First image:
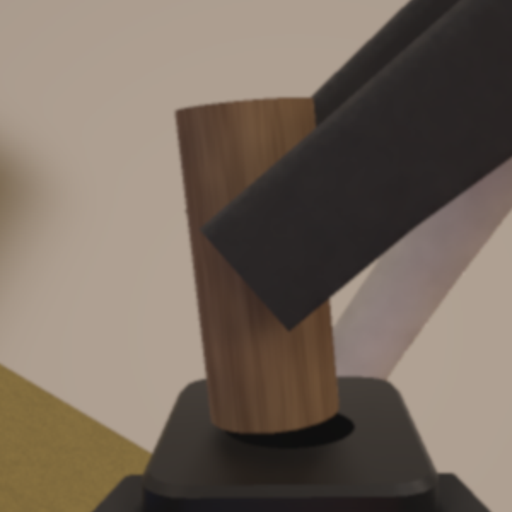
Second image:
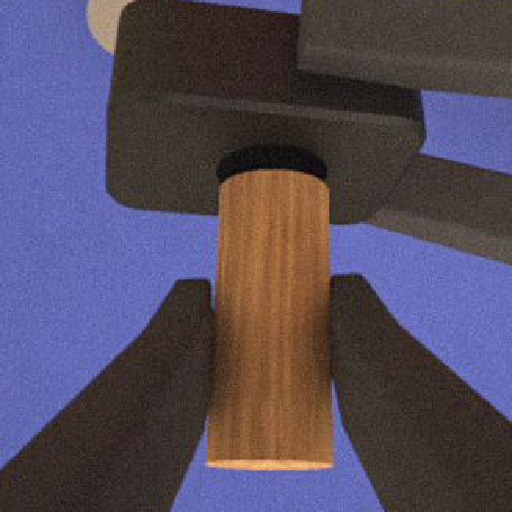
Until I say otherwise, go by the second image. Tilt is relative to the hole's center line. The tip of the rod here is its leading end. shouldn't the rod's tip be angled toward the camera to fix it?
no
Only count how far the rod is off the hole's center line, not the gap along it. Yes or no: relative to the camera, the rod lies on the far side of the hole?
Yes
